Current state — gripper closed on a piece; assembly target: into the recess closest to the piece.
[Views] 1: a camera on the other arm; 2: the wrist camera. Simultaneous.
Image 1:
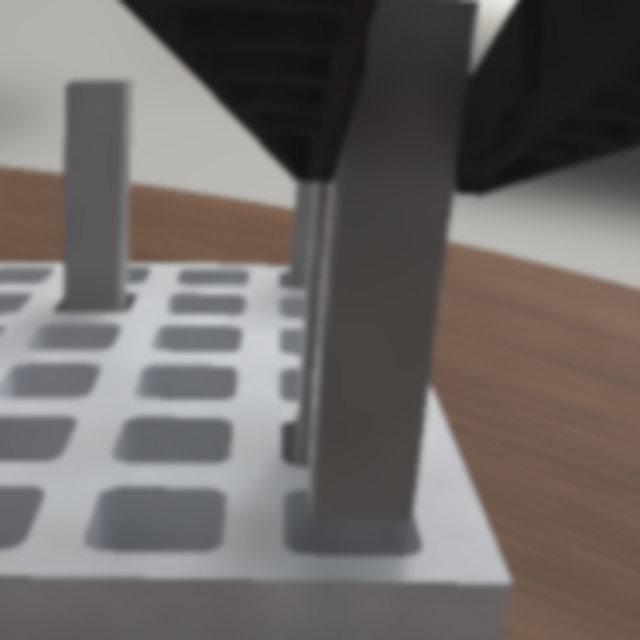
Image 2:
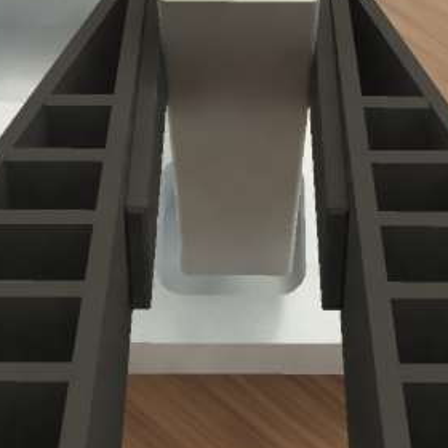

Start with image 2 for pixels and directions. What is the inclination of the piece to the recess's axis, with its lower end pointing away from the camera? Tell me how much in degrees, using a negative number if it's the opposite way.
0
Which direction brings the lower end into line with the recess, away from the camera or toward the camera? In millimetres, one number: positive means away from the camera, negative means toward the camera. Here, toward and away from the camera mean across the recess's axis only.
2.5
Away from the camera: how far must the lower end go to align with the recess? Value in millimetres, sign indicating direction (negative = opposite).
2.5
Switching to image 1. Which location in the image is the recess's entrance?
(349, 521)
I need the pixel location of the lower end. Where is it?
(358, 496)
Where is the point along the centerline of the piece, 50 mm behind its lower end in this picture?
(385, 218)
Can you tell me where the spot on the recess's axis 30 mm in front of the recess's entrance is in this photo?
(363, 367)
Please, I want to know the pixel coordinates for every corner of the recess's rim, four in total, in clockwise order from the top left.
(281, 489), (408, 492), (426, 557), (283, 554)
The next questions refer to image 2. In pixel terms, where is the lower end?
(236, 223)
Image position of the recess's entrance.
(231, 224)
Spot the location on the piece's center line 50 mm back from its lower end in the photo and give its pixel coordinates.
(238, 82)
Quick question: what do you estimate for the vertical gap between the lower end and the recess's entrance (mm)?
6.4 mm
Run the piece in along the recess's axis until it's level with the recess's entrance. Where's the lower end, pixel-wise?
(236, 238)
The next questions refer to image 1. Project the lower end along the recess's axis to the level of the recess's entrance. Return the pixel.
(355, 528)
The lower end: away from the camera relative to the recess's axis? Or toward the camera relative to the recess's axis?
toward
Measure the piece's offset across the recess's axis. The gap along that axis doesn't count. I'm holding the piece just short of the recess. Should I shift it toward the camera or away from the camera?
I should shift it away from the camera.
